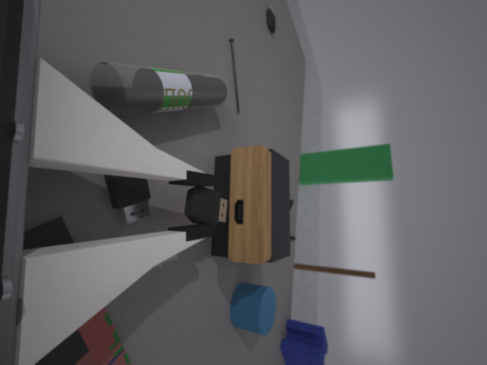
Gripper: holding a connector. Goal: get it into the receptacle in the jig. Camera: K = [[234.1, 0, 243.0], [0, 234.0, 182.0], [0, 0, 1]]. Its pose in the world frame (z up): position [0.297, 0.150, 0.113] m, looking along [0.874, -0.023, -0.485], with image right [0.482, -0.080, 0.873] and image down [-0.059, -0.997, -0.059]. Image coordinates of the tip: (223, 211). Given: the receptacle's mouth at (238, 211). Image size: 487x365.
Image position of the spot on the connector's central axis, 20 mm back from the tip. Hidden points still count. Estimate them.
(203, 205)
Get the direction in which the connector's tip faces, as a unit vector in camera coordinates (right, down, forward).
[0.50, 0.25, 0.83]
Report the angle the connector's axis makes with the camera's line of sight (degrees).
36
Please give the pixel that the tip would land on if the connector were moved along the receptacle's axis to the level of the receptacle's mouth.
(233, 211)
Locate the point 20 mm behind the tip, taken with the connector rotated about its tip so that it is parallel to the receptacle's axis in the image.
(204, 209)
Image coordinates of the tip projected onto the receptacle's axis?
(228, 211)
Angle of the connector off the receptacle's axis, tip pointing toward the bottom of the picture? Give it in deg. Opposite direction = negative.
6
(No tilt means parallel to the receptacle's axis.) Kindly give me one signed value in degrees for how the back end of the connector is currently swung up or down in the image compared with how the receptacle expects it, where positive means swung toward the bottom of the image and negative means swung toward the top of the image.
-6°
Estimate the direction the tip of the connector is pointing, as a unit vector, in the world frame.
[0.95, -0.31, 0.02]
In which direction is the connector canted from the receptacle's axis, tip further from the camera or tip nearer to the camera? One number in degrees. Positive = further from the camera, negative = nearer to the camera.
-1
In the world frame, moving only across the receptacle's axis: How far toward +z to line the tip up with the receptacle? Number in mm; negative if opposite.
3.9
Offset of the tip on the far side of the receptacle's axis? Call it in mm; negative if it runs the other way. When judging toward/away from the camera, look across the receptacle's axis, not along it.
3.9
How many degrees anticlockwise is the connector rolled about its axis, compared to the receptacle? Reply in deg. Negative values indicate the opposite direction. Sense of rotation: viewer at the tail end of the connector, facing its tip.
0
